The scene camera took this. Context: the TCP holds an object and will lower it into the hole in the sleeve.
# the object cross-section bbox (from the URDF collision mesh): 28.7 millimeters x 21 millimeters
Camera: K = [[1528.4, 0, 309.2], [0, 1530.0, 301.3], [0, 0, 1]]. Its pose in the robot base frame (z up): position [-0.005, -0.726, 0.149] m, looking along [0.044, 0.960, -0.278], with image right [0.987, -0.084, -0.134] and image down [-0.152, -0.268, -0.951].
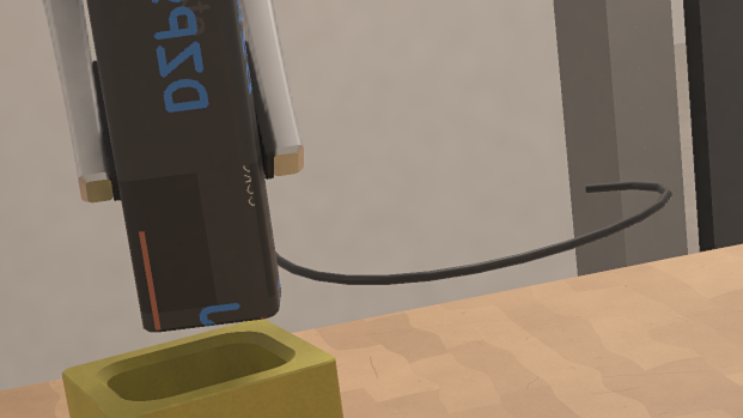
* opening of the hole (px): (195, 364)
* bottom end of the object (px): (213, 312)
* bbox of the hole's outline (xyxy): [96, 330, 296, 402]
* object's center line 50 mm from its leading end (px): (176, 78)
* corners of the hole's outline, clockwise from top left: (96, 369), (246, 330), (296, 358), (137, 402)
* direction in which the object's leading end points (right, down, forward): [0.13, 0.95, 0.28]
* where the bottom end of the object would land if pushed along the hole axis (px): (220, 352)

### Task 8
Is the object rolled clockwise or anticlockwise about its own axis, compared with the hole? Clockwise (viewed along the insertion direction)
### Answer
clockwise

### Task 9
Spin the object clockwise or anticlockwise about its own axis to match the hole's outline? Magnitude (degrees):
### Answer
anticlockwise, 25.8 degrees

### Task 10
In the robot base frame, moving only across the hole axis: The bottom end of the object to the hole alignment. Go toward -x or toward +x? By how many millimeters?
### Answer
-x, 5.5 mm

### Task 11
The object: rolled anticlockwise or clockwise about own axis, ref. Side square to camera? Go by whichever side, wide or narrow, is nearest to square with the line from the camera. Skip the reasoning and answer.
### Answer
clockwise

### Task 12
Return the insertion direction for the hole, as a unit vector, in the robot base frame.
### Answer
[0.00, 0.00, -1.00]

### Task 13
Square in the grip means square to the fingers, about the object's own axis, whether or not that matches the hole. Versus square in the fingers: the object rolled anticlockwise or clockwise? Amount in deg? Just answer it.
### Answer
clockwise, 10.0 degrees

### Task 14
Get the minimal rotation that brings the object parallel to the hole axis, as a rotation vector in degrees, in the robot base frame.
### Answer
[0, 0, 0]

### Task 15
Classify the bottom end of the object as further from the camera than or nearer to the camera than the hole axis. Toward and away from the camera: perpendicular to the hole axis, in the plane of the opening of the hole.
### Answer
further

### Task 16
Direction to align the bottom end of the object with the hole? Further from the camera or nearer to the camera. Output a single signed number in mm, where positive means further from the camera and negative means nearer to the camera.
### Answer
-5.4
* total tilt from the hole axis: 0.0 degrees
